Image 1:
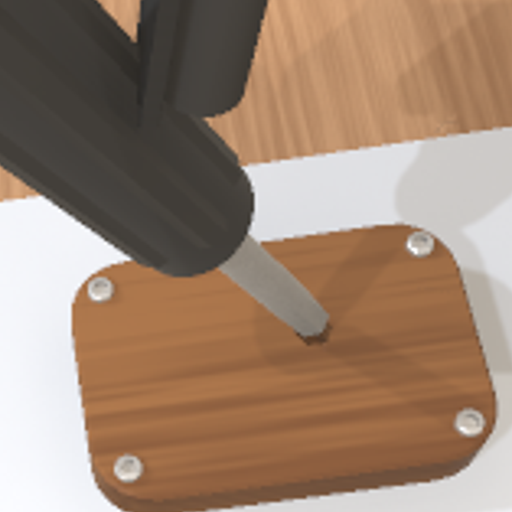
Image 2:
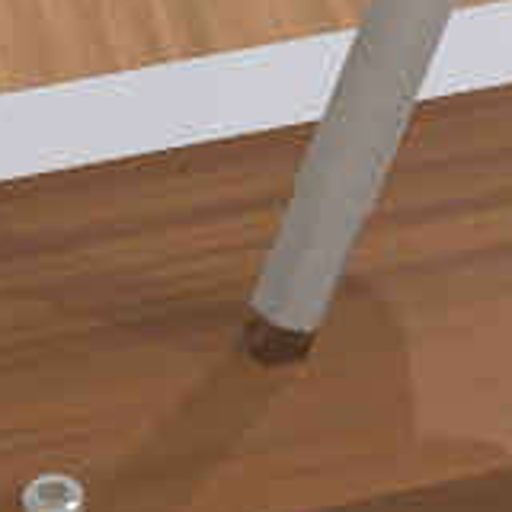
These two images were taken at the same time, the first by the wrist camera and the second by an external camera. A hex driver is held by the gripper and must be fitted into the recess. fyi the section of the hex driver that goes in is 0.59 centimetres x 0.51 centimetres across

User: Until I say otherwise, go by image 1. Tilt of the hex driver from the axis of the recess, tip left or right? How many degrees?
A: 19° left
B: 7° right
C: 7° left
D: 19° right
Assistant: D
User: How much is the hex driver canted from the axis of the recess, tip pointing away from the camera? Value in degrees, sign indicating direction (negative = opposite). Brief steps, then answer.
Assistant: Tip at (311, 320)
50 mm back along its center line: (202, 223)
If it were straight, that would be at (371, 111)
The difference has a component of 115.9 px toward the camera
At about 6.85 px/mm, that's 115.9 / 6.85 = 16.9 mm
Its tail end leans asin(16.9 / 50) = 20° that way, so its tip points away from the camera
=> 20
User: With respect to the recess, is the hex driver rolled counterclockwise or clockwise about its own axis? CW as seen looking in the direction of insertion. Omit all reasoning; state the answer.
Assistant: Clockwise
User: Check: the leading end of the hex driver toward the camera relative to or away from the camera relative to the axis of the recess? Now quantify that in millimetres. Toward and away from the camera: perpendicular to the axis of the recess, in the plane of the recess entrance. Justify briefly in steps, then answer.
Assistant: Image 1: tip at (311, 320), recess at (313, 329)
Image 2: tip at (284, 317), recess at (276, 340)
Let g be the gap along the axis, d the offset away from image 1's camera, and s the offset to the right in image 1
s ≈ -0.7 mm
In image 1 it looks 1.3 mm out along the axis: 0.51 g + 0.86 d = 1.3
In image 2 it looks 1.7 mm out along the axis: 0.76 g - 0.63 d + 0.12 s = 1.7
Solving: g = 2.4 mm, d = 0.1 mm
=> 0.1 mm away
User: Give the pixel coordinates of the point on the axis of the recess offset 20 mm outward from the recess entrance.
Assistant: (333, 261)
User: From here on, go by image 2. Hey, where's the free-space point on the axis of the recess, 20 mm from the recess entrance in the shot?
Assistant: (269, 126)
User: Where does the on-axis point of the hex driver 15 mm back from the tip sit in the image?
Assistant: (356, 138)
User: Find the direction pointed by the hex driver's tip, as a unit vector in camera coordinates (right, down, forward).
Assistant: [-0.37, 0.89, 0.28]
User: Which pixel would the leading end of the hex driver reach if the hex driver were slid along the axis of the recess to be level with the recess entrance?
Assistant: (285, 342)
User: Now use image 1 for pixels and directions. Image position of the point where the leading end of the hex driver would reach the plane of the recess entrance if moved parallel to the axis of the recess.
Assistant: (309, 327)
